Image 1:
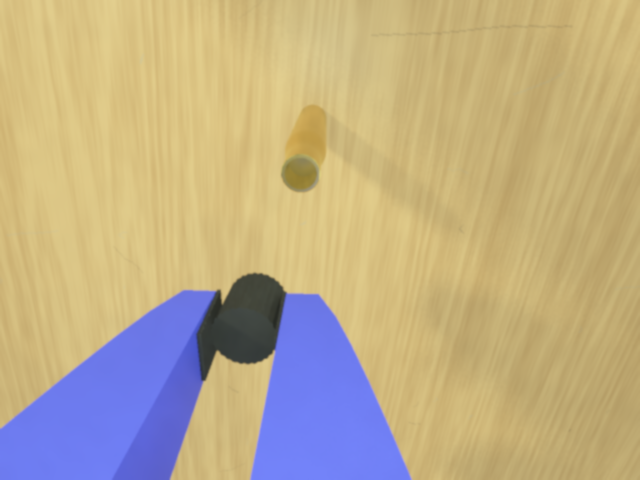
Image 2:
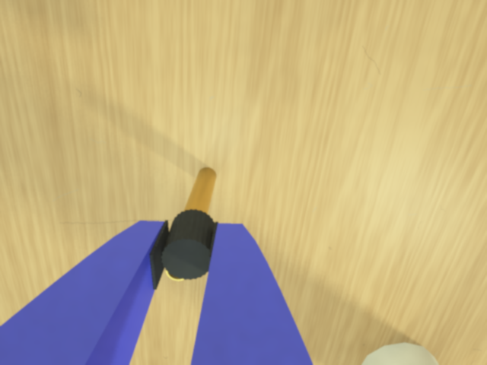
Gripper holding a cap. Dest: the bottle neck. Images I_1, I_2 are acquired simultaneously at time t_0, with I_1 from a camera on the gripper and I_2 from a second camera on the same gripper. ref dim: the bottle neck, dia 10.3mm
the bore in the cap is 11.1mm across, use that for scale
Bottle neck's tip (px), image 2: x=177, y=271
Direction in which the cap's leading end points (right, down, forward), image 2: [-0.02, -0.43, 0.90]
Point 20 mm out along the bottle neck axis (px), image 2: x=166, y=308
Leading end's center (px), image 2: x=193, y=228
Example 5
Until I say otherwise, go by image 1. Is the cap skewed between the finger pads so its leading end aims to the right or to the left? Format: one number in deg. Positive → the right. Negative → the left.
2
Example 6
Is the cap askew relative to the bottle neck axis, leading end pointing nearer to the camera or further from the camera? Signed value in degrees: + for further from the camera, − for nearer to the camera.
1
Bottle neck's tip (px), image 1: x=300, y=173
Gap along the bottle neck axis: 13.3 mm
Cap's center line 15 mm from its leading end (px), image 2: x=187, y=256
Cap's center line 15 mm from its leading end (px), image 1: x=245, y=332
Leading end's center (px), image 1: x=258, y=298
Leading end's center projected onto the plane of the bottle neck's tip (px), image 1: x=265, y=274
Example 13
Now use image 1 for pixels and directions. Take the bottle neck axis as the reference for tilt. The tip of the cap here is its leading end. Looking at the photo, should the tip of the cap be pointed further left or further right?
It should be pointed further left.
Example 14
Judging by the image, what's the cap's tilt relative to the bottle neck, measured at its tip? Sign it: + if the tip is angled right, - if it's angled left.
3°
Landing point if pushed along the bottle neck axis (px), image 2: x=199, y=209
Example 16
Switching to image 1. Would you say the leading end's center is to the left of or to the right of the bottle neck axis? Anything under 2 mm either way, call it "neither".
Left
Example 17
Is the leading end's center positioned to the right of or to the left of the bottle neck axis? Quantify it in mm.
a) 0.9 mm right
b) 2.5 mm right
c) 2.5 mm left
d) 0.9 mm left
c
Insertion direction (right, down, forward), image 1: [0.01, -0.40, 0.92]
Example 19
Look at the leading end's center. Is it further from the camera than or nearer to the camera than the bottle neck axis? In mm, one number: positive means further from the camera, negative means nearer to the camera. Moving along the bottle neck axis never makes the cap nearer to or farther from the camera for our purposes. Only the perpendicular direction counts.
31.2
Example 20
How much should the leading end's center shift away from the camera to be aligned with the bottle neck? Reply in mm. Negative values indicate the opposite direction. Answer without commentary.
-31.2
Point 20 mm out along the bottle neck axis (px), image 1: x=295, y=197
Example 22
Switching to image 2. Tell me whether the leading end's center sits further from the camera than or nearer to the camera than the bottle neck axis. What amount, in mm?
Nearer, 31.3 mm
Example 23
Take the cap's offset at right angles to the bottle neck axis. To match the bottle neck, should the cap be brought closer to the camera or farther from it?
Farther
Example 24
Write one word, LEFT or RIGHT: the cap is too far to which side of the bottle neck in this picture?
RIGHT
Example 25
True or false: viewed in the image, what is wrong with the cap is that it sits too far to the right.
True
